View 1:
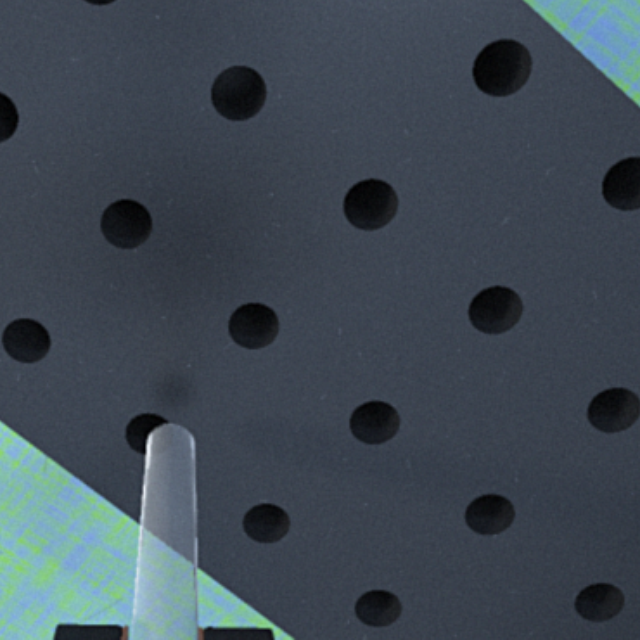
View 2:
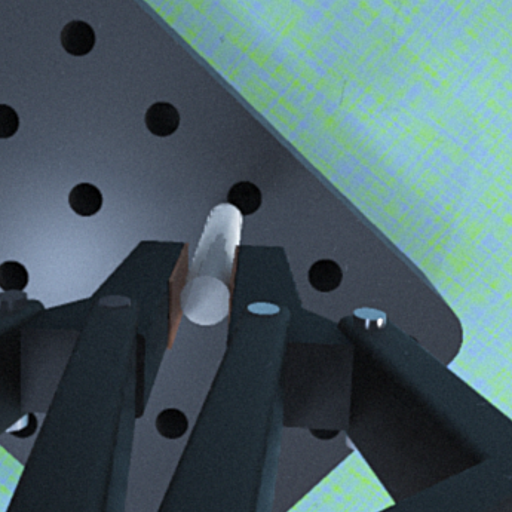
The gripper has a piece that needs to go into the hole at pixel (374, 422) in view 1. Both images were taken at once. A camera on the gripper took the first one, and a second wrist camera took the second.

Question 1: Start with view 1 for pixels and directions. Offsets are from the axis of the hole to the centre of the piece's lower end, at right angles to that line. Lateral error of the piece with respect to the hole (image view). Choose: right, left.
Left

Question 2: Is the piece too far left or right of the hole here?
left
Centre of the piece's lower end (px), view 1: [171, 442]
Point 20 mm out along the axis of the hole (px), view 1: [398, 477]
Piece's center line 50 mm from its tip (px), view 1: [165, 627]
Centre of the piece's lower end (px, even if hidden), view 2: [225, 219]
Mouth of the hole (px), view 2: [85, 199]
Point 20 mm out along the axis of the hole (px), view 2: [67, 213]
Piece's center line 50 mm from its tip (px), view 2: [212, 270]
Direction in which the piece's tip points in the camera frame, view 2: [0.04, -0.14, 0.99]
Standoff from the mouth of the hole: 11 mm
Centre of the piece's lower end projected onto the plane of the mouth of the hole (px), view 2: [226, 211]
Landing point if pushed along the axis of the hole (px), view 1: [172, 416]

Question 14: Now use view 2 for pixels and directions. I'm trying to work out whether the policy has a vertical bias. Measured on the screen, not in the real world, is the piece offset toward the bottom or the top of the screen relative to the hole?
Bottom

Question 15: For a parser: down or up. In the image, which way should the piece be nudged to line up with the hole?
up
